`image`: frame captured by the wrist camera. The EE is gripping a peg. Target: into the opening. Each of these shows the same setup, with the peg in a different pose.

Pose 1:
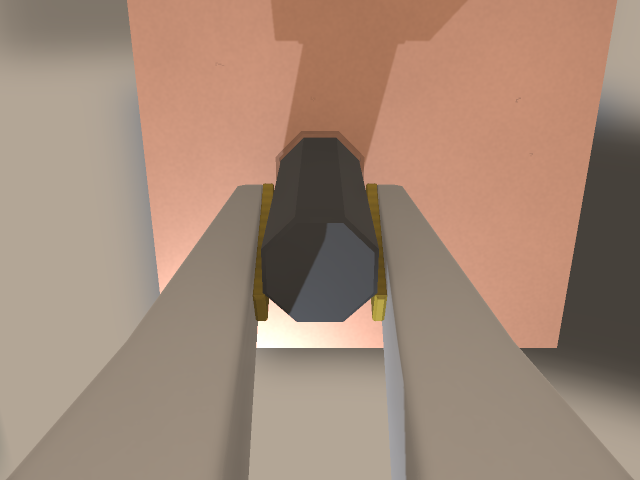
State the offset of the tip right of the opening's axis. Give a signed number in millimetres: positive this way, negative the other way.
0
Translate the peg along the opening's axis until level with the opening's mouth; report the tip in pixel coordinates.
[319, 174]
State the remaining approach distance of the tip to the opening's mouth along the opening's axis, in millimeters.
0 mm

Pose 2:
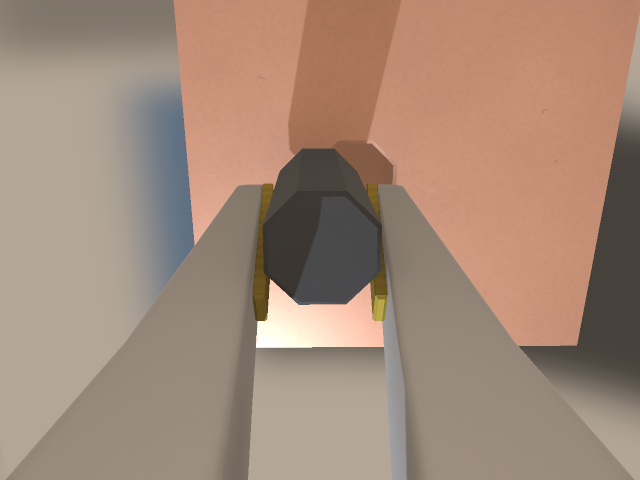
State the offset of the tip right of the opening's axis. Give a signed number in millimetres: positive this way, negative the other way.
-7
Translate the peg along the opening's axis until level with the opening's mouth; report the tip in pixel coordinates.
[318, 178]
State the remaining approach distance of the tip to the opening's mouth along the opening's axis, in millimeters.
5 mm

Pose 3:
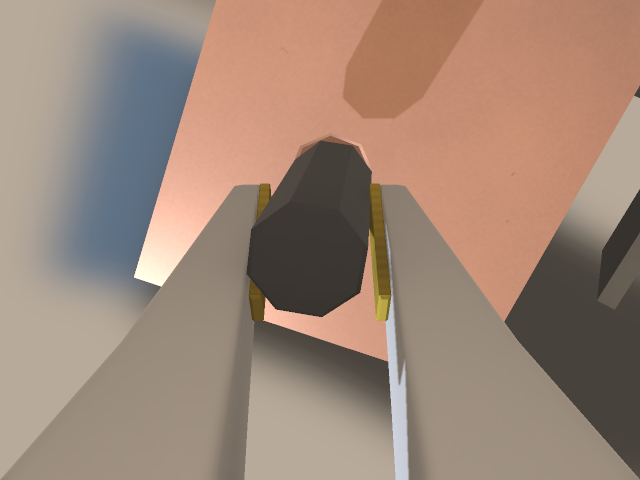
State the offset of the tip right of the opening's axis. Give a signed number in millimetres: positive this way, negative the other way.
0
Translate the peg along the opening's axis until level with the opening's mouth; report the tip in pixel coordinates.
[330, 162]
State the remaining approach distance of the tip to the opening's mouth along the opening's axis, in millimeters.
12 mm

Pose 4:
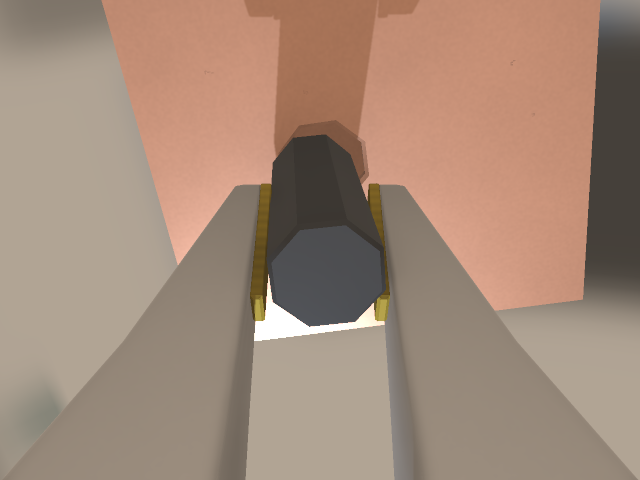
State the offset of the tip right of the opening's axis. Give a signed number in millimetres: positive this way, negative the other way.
-2
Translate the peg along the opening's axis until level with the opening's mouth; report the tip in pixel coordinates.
[313, 169]
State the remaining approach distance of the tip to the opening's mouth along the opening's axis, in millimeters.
2 mm

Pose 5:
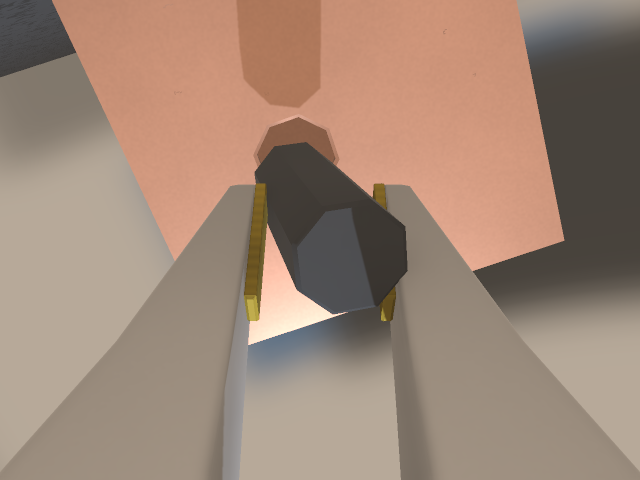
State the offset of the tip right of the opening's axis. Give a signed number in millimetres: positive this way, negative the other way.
-1
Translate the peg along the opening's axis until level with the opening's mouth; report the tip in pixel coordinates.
[292, 164]
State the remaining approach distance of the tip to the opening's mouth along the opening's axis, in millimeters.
Hard to tell when looking along the axis: probably 2 to 15 mm. A side view would help.

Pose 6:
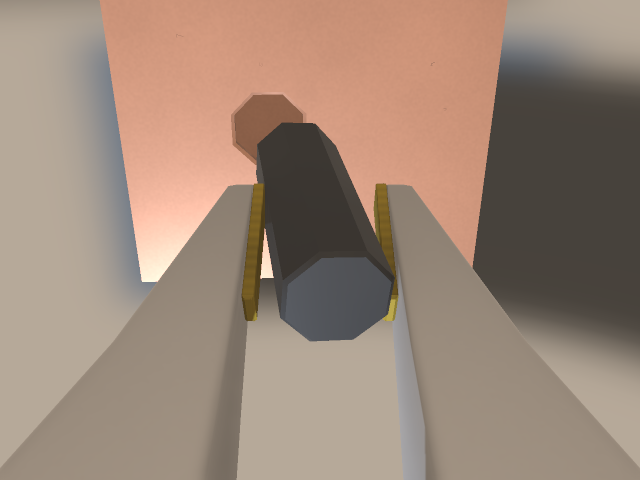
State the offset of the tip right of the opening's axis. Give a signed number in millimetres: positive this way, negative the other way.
+5
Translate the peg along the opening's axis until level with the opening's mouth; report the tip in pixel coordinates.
[291, 121]
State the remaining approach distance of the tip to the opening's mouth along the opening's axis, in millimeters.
24 mm
